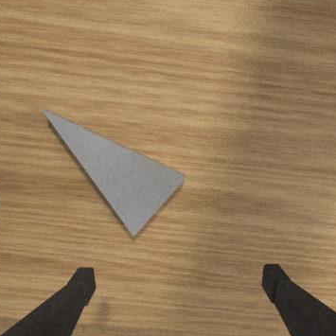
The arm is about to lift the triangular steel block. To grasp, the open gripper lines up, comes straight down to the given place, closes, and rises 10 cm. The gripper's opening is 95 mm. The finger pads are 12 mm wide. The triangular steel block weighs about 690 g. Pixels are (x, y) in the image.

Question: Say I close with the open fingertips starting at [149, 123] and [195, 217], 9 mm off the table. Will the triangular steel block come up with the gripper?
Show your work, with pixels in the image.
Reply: Way in: clear.
The fingers overlap it by 10 mm from their tips.
They meet a corner or a slope.
That's too steep for friction to hold.
Answer: No.
